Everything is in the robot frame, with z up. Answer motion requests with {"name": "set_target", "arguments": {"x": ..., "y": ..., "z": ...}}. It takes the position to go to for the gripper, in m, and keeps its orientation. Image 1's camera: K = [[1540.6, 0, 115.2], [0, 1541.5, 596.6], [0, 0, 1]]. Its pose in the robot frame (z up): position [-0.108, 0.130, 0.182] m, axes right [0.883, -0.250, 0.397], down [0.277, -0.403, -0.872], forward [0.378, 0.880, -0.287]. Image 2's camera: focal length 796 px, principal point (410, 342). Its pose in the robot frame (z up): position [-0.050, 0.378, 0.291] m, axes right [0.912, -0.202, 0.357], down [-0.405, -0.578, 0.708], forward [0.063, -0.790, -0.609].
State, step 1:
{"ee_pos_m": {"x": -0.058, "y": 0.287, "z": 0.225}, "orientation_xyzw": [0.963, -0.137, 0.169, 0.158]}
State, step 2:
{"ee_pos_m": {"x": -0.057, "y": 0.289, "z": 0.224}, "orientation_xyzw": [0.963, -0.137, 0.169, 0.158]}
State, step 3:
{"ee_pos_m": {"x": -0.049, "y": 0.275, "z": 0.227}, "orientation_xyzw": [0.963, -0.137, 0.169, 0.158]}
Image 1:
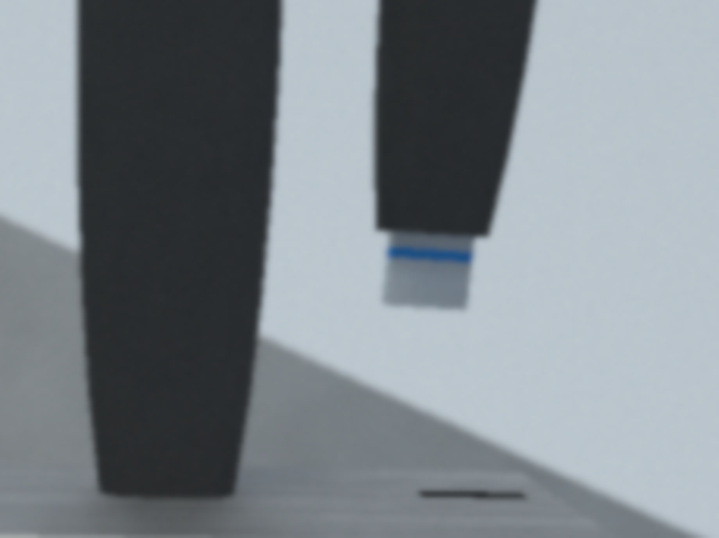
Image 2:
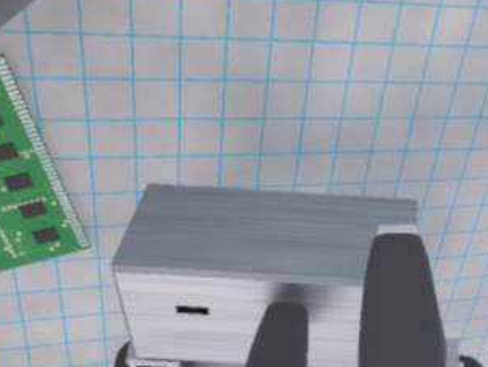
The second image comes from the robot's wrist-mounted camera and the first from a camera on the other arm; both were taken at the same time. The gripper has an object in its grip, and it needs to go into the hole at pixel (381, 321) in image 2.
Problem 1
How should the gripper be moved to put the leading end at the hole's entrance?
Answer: {"name": "set_target", "arguments": {"x": -0.058, "y": 0.239, "z": 0.218}}
